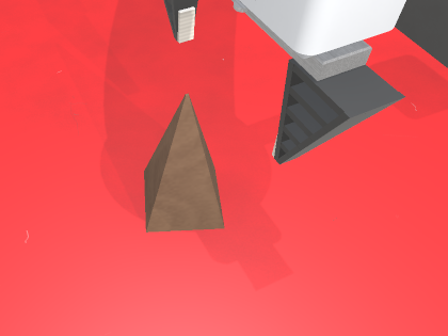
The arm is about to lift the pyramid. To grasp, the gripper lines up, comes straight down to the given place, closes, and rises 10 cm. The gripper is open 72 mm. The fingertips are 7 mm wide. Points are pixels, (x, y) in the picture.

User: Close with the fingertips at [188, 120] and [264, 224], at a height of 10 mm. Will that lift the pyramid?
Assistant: No.
